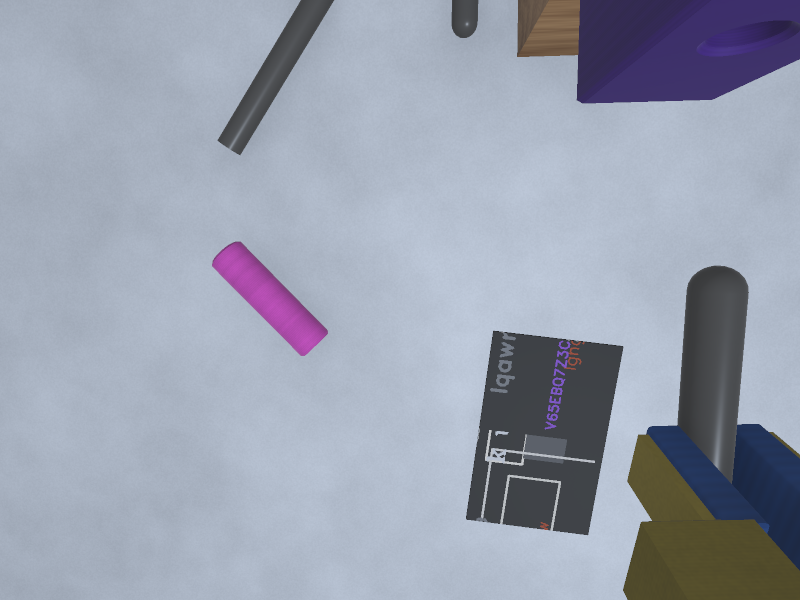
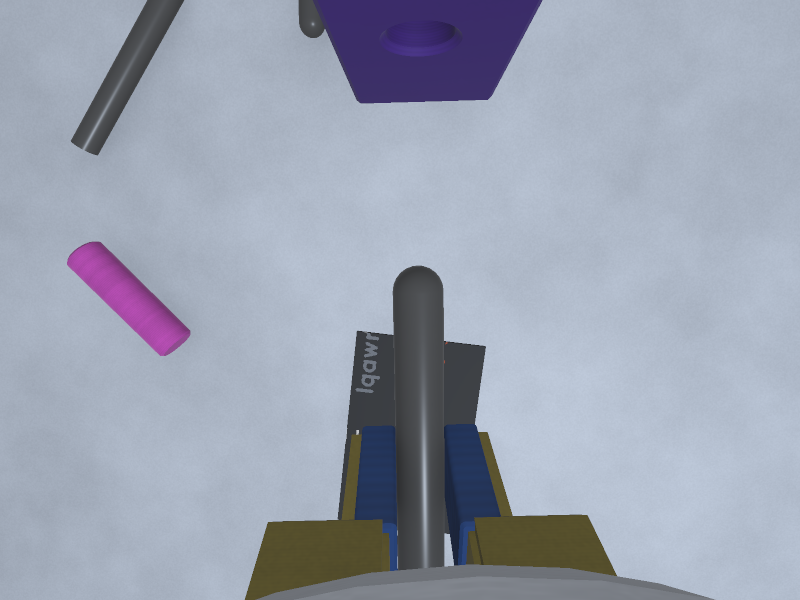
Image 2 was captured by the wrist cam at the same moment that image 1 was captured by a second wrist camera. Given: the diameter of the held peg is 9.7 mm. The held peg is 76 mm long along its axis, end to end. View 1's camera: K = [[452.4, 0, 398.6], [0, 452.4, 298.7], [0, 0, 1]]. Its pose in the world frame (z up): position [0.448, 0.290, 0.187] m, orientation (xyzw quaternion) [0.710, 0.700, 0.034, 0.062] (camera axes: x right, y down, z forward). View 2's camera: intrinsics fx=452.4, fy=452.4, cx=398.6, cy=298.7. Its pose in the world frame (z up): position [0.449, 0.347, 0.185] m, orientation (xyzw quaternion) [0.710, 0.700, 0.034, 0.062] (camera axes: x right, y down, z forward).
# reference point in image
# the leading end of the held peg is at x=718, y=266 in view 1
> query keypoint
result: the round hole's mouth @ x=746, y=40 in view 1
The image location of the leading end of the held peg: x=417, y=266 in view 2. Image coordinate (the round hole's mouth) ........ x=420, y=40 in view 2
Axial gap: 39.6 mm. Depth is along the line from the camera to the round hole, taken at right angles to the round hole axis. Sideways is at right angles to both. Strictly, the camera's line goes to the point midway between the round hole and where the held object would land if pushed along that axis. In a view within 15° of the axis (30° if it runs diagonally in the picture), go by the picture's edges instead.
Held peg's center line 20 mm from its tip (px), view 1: x=710, y=368
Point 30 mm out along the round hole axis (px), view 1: x=731, y=214
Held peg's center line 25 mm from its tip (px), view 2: x=419, y=393
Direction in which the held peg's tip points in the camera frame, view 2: [-0.02, -0.99, -0.14]
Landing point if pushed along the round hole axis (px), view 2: x=415, y=42
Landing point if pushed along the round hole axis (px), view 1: x=736, y=42
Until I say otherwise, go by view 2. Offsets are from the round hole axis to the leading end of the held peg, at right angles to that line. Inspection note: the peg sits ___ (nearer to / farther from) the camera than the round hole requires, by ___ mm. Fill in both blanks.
Farther from, 1.1 mm
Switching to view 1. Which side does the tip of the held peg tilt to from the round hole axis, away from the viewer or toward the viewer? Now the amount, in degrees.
0.0°
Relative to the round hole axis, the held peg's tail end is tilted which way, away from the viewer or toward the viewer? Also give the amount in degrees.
0.0°
